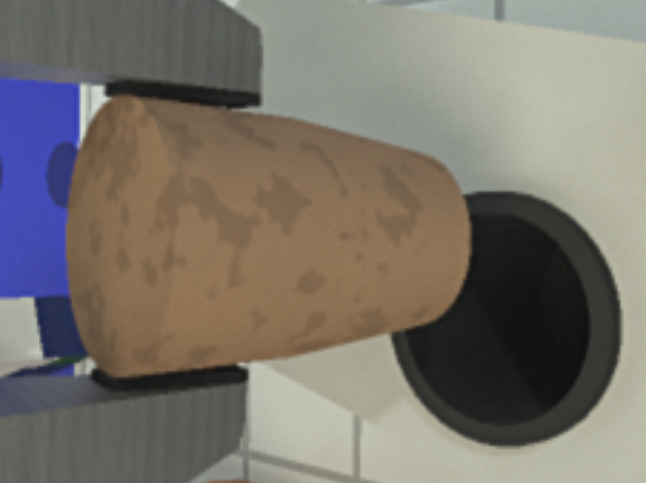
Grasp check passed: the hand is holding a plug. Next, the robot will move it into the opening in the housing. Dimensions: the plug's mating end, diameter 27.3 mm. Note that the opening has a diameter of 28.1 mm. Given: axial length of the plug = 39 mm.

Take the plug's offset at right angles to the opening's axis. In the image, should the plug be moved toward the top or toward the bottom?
Bottom
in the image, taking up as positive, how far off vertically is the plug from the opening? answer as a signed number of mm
+10.6 mm
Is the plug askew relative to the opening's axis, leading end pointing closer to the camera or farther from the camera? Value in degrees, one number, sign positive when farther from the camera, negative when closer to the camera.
-14
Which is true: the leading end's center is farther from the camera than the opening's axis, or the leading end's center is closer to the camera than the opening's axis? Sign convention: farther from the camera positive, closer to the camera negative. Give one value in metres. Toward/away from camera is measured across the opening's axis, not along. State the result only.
0.0014
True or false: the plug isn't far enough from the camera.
False
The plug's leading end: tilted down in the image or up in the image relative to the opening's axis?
down
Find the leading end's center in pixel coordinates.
[410, 238]
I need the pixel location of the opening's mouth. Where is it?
[489, 317]
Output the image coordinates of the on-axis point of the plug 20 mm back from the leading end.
[272, 236]
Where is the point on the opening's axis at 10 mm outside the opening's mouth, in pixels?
[446, 322]
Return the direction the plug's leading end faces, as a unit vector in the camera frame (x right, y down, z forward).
[0.86, 0.04, 0.52]
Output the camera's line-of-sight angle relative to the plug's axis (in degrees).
50
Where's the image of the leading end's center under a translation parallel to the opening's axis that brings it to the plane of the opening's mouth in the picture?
[473, 238]
